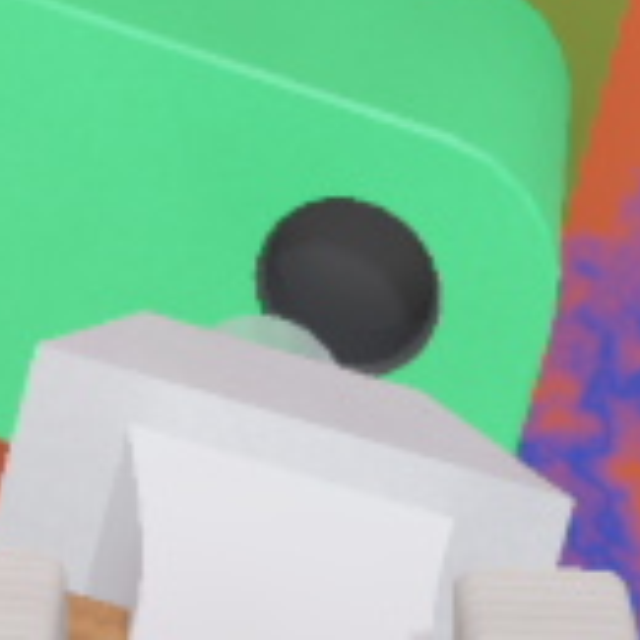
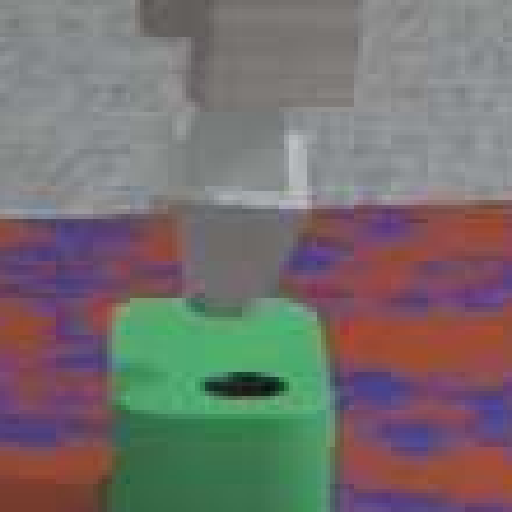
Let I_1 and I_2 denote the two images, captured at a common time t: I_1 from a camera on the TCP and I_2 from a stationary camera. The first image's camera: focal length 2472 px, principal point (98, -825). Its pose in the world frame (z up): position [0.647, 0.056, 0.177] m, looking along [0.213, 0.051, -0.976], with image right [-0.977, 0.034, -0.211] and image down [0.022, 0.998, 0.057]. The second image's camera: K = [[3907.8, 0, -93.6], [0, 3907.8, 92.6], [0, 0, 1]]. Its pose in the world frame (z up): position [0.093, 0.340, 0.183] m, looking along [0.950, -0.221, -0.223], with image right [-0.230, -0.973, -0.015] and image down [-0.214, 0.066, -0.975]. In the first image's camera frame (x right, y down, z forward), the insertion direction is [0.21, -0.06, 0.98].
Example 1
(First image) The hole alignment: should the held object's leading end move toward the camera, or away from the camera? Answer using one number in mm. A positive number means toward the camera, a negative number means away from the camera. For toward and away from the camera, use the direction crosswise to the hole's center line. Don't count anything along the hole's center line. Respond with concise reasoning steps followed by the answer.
The first image: tip at (258, 397), hole at (347, 288)
The second image: tip at (222, 304), hole at (243, 385)
Let g be the gap along the axis, d the offset away from the first image's camera, and s the offset to the right in the first image
s ≈ -4.3 mm
In the first image it looks 8.7 mm out along the axis: 0.47 g + 0.88 d + 0.02 s = 8.7
In the second image it looks 13.1 mm out along the axis: 0.96 g - 0.02 d - 0.29 s = 13.1
Solving: g = 12.4 mm, d = 3.4 mm
=> 3.4
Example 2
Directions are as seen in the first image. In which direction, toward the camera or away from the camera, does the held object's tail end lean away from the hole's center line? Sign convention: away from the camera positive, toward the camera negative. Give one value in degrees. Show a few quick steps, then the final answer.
If it were straight, the held object would be seen about 31° from end-on
It's seen about 27° from end-on
Its tail end leans 31 - 27 = 4° toward the camera, so its tip points away from the camera
=> -4
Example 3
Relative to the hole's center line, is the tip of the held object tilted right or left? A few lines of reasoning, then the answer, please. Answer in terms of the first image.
Tip at (258, 397)
20 mm back along its center line: (257, 556)
If it were straight, that would be at (211, 567)
The difference has a component of 42.2 px right
At about 16.13 px/mm, that's 42.2 / 16.13 = 2.6 mm
Its tail end leans asin(2.6 / 20) = 7° that way, so its tip points left
=> Left
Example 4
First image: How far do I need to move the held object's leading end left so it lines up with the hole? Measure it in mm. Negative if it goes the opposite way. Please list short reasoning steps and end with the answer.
Tip at (258, 397), hole at (347, 288)
Gap along the axis ≈ 12.4 mm
Pushed straight in, it lands at (282, 310)
Its miss has a component of 57.7 px left
Scale that way ≈ 13.44 px/mm
Offset = 57.7 / 13.44 = 4.3 mm
=> -4.3
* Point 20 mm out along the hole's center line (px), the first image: (313, 434)
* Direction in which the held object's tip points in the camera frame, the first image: [0.07, -0.01, 1.00]
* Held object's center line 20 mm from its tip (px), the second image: (233, 190)
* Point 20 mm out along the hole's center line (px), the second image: (244, 266)
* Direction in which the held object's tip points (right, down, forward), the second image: [-0.06, 0.93, 0.35]
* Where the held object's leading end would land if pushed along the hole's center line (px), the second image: (222, 378)
